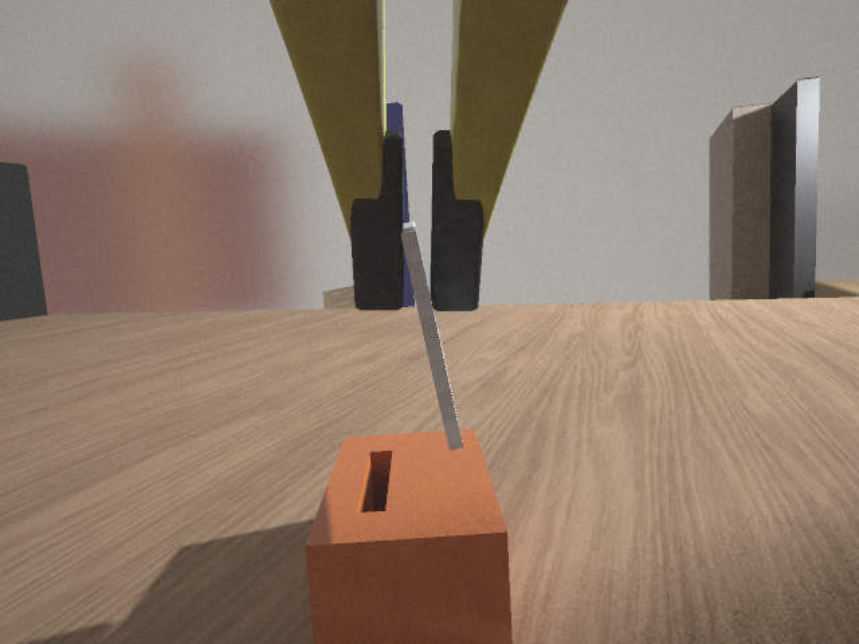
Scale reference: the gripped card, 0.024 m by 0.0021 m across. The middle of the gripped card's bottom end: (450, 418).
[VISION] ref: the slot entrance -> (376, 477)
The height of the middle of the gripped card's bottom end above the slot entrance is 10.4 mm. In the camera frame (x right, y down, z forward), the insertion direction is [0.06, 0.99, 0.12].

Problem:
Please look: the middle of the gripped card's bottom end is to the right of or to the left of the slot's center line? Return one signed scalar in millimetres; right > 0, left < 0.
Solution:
13

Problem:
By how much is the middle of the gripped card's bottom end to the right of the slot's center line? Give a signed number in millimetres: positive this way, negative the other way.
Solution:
13

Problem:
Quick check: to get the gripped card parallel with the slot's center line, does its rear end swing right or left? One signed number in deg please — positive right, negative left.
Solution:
9

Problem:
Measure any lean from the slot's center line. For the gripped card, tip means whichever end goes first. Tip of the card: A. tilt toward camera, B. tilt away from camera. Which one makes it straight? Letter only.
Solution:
A

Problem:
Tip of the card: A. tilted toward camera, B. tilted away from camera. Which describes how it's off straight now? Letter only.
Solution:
B

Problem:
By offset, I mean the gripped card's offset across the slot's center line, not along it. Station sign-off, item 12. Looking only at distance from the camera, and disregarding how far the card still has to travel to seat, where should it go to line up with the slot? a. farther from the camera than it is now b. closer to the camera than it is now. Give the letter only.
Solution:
a

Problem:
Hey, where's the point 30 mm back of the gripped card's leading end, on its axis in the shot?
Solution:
(411, 239)

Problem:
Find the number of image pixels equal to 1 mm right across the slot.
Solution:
5.9

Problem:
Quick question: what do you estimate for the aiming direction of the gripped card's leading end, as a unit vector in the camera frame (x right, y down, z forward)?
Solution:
[0.21, 0.95, 0.21]

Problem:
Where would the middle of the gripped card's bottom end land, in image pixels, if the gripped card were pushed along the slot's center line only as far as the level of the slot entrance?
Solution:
(454, 479)

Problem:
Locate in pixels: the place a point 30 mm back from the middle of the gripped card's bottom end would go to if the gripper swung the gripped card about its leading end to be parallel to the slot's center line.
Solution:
(440, 234)
